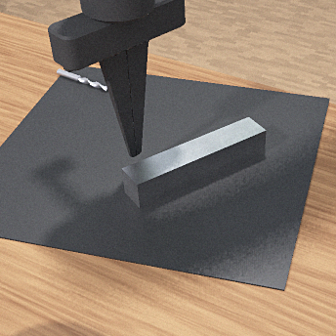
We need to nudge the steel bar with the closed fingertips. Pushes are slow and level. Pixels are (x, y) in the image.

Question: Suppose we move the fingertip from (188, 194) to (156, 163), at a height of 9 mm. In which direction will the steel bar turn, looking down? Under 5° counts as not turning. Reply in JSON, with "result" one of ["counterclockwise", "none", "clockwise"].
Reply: {"result": "clockwise"}
